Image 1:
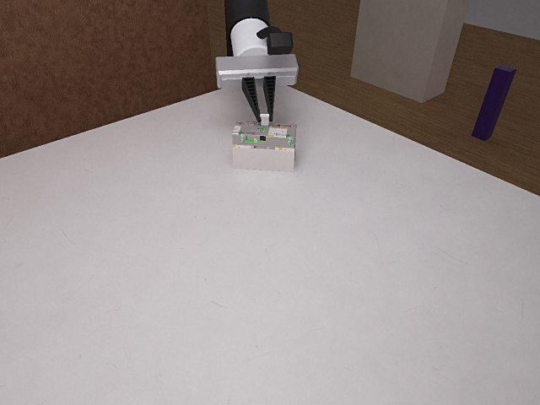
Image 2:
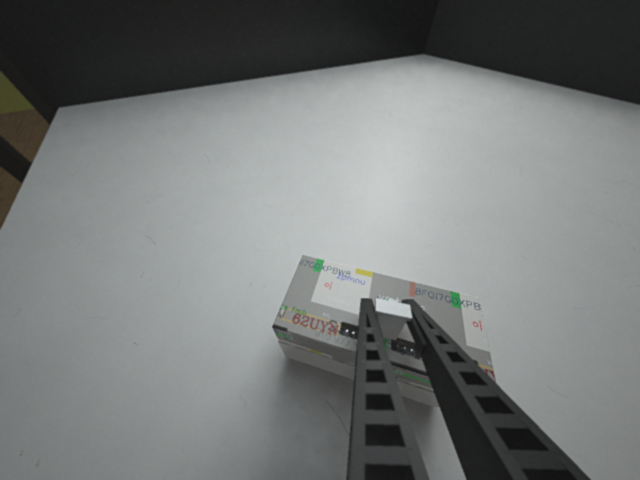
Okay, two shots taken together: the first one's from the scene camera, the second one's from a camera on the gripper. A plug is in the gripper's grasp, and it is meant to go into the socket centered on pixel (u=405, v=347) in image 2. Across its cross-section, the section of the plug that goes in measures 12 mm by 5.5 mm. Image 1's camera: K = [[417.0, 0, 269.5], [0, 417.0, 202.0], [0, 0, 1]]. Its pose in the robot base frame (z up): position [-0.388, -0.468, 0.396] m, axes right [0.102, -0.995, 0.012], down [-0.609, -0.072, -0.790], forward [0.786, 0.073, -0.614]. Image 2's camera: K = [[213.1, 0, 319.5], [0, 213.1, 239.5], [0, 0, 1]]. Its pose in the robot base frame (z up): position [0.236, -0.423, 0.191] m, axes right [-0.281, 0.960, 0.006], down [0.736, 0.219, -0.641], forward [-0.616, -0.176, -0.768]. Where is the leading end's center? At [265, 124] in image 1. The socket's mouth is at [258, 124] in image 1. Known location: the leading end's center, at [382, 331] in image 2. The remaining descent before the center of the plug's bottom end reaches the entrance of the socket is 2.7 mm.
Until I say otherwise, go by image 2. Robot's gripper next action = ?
Tilt the plug's tail end 4° left and 12° down in the image, pivoting on its leading end. Roll it 5° clockwise, as seen from its tail end. Shift the plug 10.0 mm right and 5.8 mm down in the image. Then push it straight in.

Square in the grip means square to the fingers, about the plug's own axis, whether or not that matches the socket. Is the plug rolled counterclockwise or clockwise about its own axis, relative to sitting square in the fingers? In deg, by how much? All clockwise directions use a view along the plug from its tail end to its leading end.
clockwise, 10°

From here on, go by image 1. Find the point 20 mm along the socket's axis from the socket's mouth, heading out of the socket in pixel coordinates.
[258, 112]

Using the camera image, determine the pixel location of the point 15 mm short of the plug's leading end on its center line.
[264, 116]

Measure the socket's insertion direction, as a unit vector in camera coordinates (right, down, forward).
[-0.01, 0.79, 0.61]

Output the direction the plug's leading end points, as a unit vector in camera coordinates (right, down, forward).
[0.01, 0.64, 0.77]

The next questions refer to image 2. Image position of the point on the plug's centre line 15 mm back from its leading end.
[391, 312]

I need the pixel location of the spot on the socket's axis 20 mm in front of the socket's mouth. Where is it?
[423, 333]

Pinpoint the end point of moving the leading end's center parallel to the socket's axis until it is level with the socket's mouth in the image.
[380, 333]

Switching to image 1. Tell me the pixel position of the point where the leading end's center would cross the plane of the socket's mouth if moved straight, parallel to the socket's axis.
[265, 125]

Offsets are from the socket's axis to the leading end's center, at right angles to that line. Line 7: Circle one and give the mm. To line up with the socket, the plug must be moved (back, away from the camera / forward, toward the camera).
Back, away from the camera, 4.0 mm

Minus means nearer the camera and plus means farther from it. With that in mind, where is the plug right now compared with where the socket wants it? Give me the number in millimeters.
-4.0 mm
